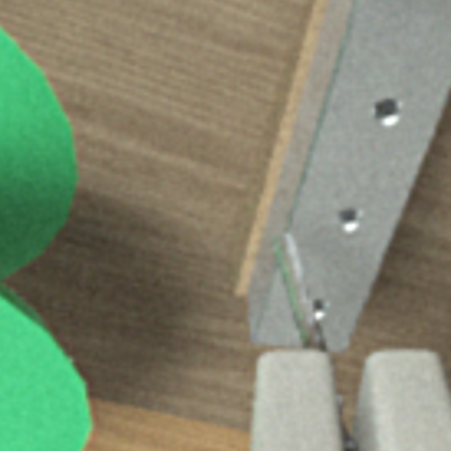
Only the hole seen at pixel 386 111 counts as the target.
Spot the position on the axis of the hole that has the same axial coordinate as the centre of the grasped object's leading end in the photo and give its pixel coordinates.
[397, 169]

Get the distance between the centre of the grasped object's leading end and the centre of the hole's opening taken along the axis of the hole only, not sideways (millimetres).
13.4 mm

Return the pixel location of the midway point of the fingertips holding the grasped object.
[342, 398]

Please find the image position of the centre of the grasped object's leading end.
[282, 239]

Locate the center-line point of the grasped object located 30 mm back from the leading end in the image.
[326, 387]

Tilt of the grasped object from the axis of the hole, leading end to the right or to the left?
left

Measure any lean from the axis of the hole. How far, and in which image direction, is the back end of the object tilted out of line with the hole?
8° to the right

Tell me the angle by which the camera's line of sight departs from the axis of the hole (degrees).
37°

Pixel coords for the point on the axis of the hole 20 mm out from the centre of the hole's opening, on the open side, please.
[403, 200]

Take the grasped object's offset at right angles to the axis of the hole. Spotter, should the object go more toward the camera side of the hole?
Yes

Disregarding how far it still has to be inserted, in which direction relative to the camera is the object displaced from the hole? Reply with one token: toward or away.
away

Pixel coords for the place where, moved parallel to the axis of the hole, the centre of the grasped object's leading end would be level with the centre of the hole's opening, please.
[276, 182]

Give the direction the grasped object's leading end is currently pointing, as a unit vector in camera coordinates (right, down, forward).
[-0.14, -0.76, 0.63]
